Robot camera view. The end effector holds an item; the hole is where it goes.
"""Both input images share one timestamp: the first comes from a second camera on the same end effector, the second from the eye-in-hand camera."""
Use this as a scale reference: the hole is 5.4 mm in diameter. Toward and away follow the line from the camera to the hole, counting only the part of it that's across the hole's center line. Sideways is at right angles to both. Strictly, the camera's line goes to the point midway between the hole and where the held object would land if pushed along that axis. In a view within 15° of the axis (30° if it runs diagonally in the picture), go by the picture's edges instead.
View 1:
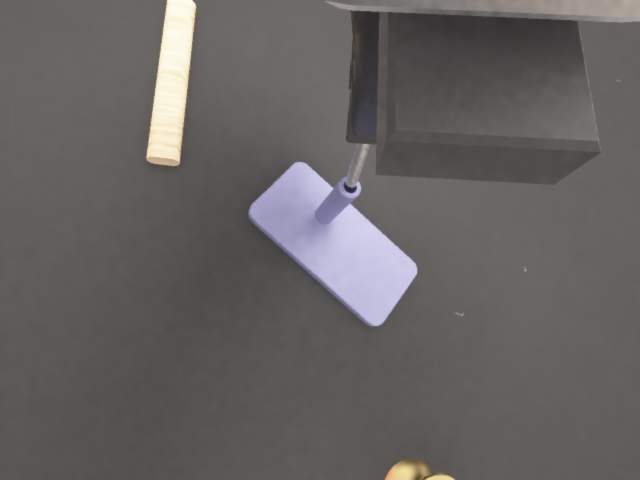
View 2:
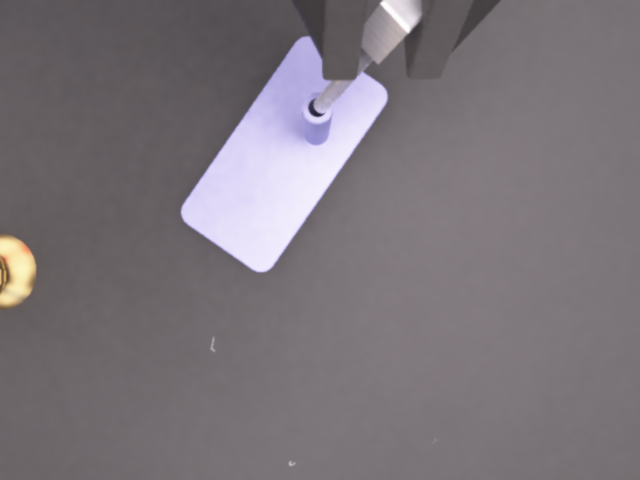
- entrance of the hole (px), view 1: (350, 186)
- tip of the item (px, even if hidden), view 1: (350, 183)
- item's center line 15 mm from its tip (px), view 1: (360, 153)
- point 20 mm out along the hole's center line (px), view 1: (372, 162)
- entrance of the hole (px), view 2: (317, 107)
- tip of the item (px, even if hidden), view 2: (320, 106)
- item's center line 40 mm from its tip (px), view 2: (385, 30)
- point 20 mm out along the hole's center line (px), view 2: (318, 86)
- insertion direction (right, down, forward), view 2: [0.00, -0.01, 1.00]
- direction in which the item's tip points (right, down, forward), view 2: [-0.31, 0.14, 0.94]
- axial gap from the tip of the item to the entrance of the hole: 0.7 mm
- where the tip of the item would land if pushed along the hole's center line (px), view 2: (320, 107)
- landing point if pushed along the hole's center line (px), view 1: (350, 184)
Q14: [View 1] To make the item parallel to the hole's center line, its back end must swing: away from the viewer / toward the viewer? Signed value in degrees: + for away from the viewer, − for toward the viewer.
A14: -11
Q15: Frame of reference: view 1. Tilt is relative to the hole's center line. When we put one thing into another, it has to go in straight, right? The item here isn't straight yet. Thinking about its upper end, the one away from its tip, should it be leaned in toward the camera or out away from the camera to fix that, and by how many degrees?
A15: In toward the camera, 11 degrees.
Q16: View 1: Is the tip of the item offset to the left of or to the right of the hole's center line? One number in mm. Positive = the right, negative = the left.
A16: -0.5
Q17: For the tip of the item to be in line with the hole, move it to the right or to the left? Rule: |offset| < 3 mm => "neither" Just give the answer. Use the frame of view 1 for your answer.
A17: neither
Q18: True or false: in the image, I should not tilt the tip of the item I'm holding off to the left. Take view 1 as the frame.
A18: False
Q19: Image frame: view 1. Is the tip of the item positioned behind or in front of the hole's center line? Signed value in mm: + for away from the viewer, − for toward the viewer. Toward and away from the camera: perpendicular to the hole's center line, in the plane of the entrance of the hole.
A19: 0.6
